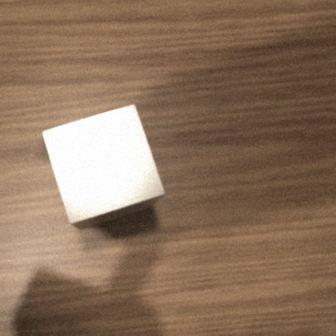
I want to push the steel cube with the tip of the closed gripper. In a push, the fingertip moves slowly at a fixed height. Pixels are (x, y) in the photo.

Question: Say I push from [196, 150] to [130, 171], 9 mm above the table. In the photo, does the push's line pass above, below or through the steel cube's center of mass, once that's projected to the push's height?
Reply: Through it

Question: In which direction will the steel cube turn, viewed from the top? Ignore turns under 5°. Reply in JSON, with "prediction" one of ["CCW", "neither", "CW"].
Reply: {"prediction": "neither"}
